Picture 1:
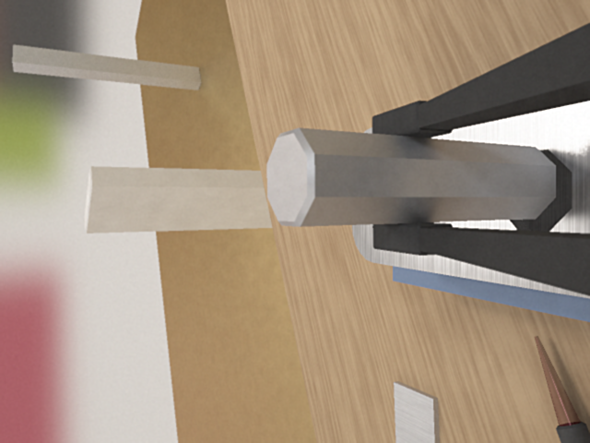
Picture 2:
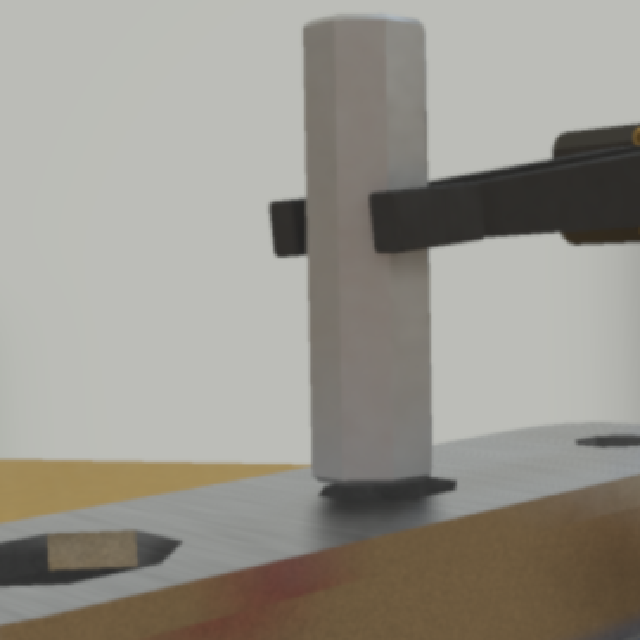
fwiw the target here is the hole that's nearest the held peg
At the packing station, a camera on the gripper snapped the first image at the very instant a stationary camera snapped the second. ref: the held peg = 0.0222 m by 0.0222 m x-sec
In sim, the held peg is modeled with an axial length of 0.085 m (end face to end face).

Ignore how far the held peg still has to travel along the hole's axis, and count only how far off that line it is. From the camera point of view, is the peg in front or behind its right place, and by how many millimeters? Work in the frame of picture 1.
Behind, 2 mm
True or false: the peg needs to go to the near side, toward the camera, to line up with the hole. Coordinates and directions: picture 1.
True
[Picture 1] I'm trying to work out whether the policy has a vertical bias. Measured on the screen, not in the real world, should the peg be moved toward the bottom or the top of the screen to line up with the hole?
Bottom
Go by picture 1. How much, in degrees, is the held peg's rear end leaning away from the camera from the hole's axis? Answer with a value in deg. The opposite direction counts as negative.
-2
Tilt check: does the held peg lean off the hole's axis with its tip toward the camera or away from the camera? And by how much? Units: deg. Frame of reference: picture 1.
away, 2°
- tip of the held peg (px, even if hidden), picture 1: [524, 183]
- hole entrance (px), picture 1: [532, 191]
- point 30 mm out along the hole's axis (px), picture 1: [462, 191]
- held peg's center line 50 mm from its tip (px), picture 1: [402, 180]
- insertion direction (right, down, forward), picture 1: [0.89, -0.02, 0.45]
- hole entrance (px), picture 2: [388, 488]
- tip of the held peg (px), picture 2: [373, 477]
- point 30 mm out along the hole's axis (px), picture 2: [381, 329]
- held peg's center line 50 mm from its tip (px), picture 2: [368, 212]
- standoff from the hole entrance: 0.2 cm
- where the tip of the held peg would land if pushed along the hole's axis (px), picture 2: [374, 487]
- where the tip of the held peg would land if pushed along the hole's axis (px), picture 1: [528, 183]
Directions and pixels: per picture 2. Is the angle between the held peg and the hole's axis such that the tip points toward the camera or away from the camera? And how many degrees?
toward, 1°
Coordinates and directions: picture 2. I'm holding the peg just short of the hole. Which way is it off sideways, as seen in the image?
Left.
